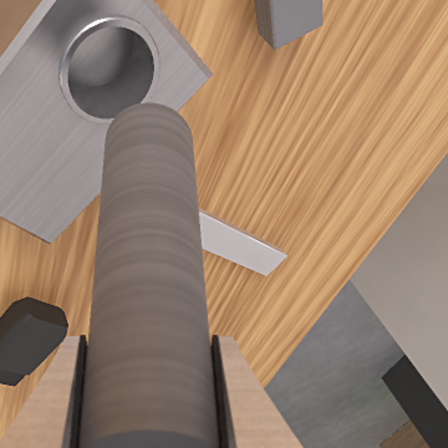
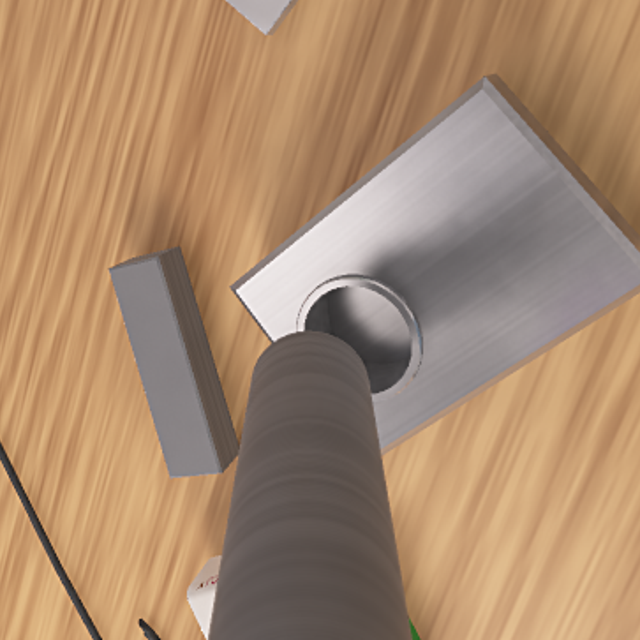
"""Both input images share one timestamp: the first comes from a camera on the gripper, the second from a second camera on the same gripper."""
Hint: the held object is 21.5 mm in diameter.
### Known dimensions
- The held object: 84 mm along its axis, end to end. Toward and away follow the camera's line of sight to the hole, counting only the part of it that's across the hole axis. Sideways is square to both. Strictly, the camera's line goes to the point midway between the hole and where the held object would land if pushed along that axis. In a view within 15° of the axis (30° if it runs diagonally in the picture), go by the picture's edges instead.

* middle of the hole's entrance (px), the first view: x=111, y=75
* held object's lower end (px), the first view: x=149, y=145
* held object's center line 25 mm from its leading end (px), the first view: x=149, y=211
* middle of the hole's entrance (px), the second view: x=356, y=340
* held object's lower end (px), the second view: x=309, y=387
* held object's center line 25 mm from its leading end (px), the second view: x=309, y=466
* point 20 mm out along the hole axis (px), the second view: x=328, y=376
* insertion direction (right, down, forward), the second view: [0.39, -0.10, 0.91]
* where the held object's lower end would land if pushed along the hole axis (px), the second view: x=355, y=331
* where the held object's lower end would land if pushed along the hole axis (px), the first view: x=113, y=83

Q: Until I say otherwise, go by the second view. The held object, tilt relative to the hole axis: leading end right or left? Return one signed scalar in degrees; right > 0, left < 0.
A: -19.1

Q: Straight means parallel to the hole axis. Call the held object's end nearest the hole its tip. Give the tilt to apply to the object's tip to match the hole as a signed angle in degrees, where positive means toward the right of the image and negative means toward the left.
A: +19.1°

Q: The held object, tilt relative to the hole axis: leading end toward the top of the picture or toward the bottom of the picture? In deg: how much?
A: 1.9 degrees up

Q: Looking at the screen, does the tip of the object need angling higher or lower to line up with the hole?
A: Lower

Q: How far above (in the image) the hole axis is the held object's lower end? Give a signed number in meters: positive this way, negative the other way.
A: 0.0021

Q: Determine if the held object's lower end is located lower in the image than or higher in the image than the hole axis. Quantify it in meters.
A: 0.0021 m higher

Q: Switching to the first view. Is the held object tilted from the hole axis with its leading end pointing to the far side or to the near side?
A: far side

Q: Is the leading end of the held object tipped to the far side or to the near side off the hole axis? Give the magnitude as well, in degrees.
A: 10.6 degrees to the far side
